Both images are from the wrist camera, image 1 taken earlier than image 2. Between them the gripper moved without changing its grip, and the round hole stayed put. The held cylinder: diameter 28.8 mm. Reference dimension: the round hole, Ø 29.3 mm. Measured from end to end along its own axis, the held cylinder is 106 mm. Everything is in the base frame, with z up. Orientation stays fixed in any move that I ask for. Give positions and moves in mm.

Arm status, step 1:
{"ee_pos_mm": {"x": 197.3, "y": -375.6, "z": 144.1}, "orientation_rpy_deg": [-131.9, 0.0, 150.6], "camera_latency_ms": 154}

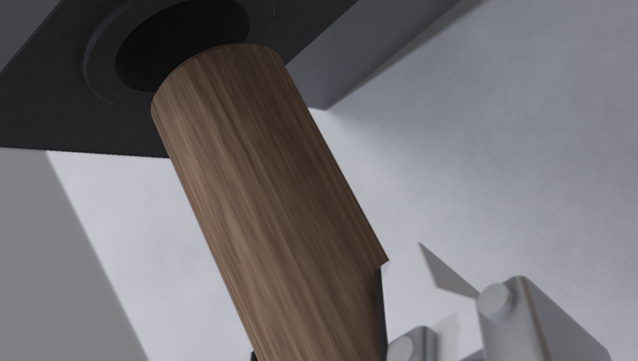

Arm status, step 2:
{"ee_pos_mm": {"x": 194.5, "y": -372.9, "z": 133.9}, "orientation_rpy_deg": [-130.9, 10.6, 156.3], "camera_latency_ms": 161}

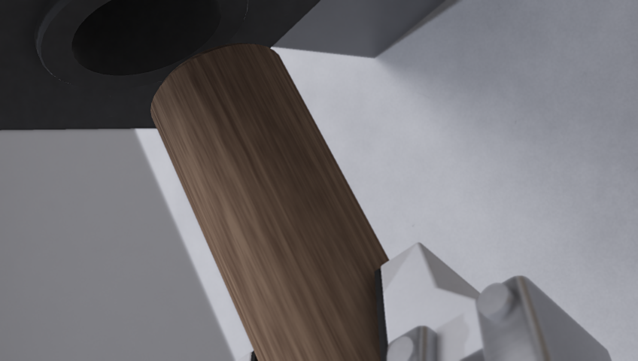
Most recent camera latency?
161 ms
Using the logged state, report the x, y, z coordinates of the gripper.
{"x": 194.5, "y": -372.9, "z": 133.9}
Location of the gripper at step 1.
{"x": 197.3, "y": -375.6, "z": 144.1}
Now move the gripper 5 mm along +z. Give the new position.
{"x": 194.5, "y": -372.9, "z": 138.9}
